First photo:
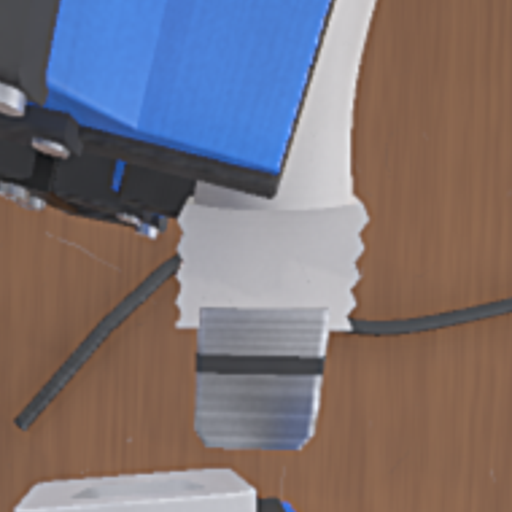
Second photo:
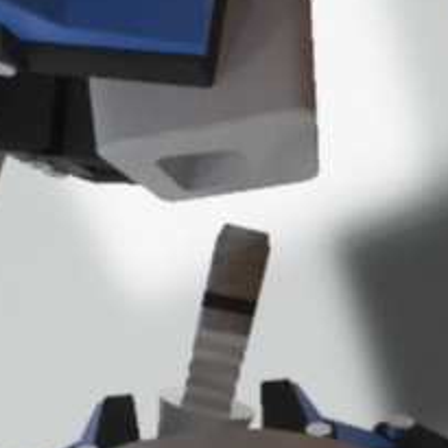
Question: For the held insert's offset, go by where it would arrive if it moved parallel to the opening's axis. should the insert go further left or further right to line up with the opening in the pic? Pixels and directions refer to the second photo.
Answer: further left
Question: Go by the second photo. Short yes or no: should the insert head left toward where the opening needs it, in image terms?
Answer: Yes
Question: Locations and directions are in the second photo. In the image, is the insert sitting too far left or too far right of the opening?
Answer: Right
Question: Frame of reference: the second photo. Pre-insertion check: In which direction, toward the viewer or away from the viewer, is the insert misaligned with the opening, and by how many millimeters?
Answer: Away from the viewer, 20 mm
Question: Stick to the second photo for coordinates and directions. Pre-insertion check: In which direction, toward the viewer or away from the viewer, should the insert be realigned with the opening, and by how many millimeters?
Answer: Toward the viewer, 20 mm
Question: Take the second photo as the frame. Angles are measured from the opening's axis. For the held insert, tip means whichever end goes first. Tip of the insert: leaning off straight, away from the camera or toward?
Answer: Toward
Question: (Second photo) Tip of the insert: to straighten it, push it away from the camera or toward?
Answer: Away
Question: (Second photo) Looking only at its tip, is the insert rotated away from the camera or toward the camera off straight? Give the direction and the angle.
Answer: Toward the camera, 5.8°
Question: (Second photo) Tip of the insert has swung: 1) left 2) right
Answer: 2
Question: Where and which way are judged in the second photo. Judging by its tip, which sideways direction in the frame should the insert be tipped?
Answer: Left
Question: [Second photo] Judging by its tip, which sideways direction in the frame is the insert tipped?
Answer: Right
